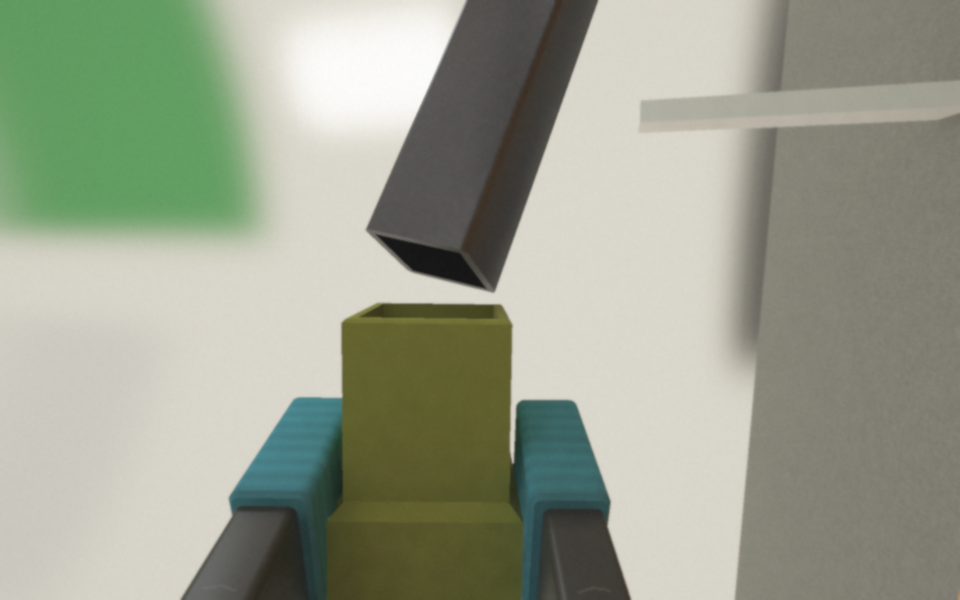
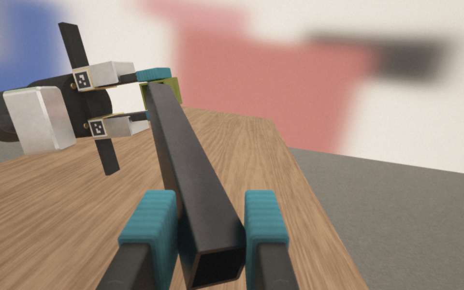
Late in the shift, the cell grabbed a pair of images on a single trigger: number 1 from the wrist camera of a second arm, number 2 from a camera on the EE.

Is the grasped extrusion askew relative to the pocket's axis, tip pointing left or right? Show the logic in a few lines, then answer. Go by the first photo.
Tip at [433, 262]
30 mm back along its center line: [503, 85]
If it were straight, that would be at [434, 34]
The difference has a component of 73.3 px right
At about 7.05 px/mm, that's 73.3 / 7.05 = 10.4 mm
Its tail end leans asin(10.4 / 30) = 20° that way, so its tip points left
Answer: left
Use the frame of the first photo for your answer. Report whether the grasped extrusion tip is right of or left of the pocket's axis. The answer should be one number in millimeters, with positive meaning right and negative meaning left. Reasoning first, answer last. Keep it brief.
Tip at [433, 262], pocket at [434, 310]
Gap along the axis ≈ 6.1 mm
Pushed straight in, it lands at [433, 306]
Its miss has a component of 0.8 px left
Scale that way ≈ 7.49 px/mm
Offset = 0.8 / 7.49 = 0.1 mm
Answer: -0.1
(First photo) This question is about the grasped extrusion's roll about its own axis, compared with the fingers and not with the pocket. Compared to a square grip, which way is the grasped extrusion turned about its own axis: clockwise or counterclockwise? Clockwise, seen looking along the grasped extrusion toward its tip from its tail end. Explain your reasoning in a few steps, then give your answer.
Across its tip, its midline runs from [387, 252] to [482, 274]
Square in the fingers, that would run from [383, 246] to [485, 279]
So it's rolled about 15° clockwise
Answer: clockwise
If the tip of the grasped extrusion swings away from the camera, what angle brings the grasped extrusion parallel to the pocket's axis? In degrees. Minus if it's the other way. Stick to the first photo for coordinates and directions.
18
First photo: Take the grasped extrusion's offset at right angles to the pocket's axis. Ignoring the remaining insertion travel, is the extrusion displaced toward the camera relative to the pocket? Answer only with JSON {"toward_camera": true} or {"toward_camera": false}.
{"toward_camera": false}
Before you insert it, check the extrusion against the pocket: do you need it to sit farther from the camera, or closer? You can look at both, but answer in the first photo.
Closer
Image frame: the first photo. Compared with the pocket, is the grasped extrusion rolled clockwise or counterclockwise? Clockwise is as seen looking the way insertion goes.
clockwise
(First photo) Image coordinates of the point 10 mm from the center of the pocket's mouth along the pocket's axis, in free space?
[434, 232]
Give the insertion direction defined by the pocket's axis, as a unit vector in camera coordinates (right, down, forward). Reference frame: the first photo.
[-0.01, 1.00, 0.09]
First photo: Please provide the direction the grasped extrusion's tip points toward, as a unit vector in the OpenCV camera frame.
[-0.33, 0.91, -0.24]
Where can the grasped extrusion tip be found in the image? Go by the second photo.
[158, 94]
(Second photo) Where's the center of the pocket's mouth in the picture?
[154, 95]
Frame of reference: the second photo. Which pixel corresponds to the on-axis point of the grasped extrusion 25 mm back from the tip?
[163, 107]
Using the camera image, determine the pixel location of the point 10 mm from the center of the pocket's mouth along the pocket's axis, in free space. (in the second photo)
[150, 96]
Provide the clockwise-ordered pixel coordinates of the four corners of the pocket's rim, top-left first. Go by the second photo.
[141, 85], [163, 81], [168, 104], [146, 108]
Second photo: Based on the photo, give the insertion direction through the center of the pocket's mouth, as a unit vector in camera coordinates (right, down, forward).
[0.00, -0.26, 0.96]
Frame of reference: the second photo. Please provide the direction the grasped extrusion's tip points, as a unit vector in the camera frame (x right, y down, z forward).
[-0.36, -0.50, 0.79]
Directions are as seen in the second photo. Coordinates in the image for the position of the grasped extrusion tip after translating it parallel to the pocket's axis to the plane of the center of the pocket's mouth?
[160, 93]
